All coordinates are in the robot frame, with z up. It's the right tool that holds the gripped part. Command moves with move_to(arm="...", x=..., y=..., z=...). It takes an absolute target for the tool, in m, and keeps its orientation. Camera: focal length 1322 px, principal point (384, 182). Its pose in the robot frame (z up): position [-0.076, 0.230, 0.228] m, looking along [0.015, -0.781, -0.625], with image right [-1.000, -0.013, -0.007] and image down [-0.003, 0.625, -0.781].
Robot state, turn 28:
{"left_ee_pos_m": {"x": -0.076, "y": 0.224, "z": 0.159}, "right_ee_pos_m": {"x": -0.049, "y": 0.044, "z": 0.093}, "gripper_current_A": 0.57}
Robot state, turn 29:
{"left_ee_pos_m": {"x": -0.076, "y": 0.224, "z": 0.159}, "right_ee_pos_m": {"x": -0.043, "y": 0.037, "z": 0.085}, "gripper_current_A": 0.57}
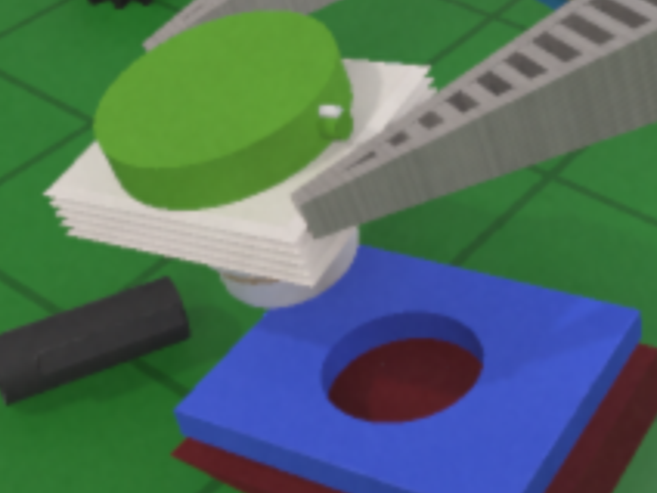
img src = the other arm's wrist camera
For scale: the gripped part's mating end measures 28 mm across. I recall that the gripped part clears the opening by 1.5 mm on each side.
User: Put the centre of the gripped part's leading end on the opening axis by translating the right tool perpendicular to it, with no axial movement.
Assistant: move_to(arm="right", x=-0.063, y=0.057, z=0.090)
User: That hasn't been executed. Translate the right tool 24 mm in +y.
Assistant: move_to(arm="right", x=-0.043, y=0.061, z=0.085)
